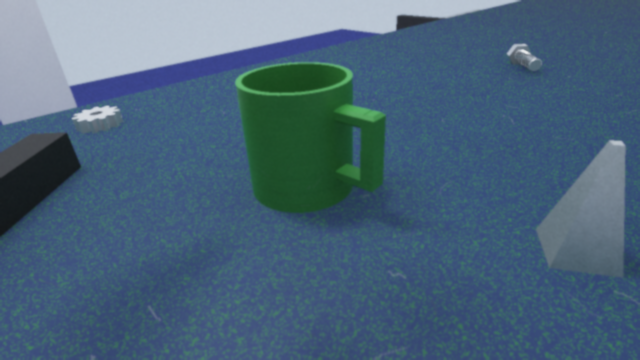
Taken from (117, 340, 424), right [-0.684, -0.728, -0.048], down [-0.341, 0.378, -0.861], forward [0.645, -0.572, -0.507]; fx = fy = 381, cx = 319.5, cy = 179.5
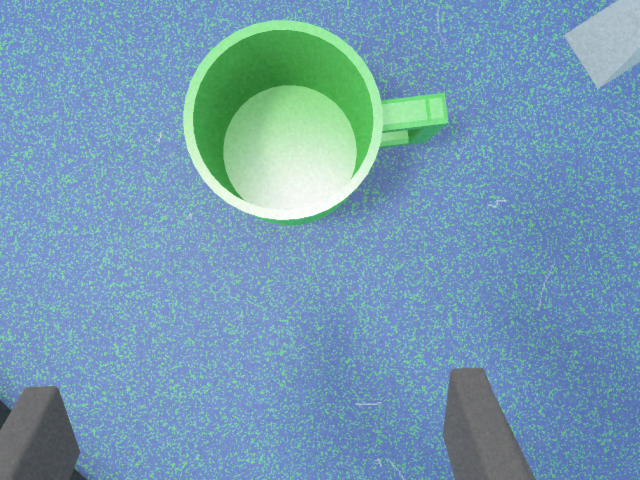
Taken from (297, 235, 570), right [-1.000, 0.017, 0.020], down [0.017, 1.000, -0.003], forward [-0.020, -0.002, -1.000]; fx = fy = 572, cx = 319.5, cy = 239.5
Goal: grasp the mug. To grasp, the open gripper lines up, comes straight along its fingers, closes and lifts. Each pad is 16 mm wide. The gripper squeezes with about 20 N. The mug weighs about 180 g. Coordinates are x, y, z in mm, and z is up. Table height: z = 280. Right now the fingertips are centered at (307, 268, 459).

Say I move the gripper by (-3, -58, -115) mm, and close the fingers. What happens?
It's held firmly, and lifts cleanly.

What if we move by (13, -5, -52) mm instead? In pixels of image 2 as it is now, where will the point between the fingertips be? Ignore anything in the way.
(228, 339)

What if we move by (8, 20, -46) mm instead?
(247, 436)

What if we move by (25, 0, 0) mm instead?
(131, 414)

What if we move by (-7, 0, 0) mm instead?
(297, 410)

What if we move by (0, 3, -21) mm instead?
(267, 397)

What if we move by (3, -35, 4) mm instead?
(237, 234)
